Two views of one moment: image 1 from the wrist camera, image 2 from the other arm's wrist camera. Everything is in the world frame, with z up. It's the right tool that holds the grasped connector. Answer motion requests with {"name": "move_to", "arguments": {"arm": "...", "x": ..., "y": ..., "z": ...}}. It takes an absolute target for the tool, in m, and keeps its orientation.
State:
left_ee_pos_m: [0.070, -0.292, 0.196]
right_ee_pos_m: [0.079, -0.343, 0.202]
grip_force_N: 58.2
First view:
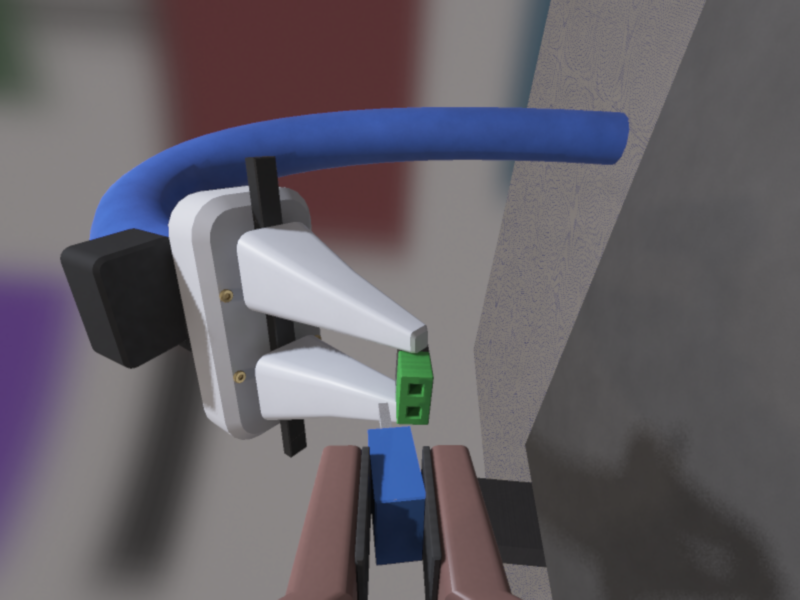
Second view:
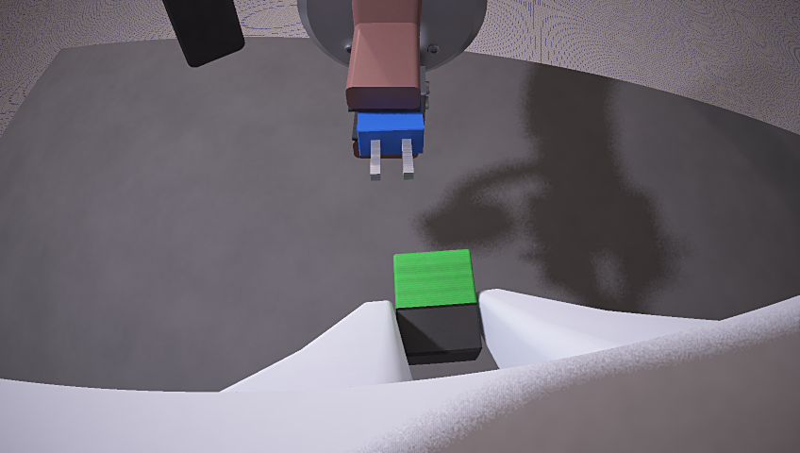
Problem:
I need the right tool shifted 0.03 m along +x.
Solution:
{"name": "move_to", "arguments": {"arm": "right", "x": 0.109, "y": -0.343, "z": 0.202}}
